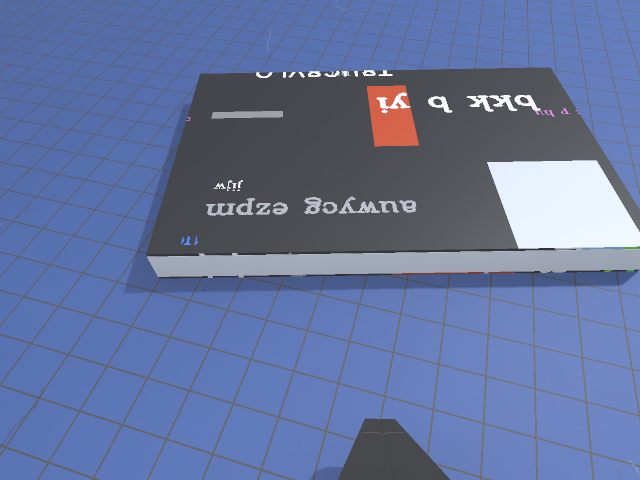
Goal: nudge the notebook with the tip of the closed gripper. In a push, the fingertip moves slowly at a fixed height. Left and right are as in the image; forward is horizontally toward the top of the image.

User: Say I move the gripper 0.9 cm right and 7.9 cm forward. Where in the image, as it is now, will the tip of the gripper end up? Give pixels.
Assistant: [386, 175]

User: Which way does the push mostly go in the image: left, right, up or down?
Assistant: up

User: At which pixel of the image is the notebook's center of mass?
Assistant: [384, 156]

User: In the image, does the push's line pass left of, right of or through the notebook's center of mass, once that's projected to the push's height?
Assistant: Through it

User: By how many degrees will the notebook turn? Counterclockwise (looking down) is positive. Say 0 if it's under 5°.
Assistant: 0

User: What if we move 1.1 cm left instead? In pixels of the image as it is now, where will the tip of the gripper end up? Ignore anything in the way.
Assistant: [322, 446]

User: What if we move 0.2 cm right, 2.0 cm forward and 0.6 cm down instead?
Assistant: [378, 363]
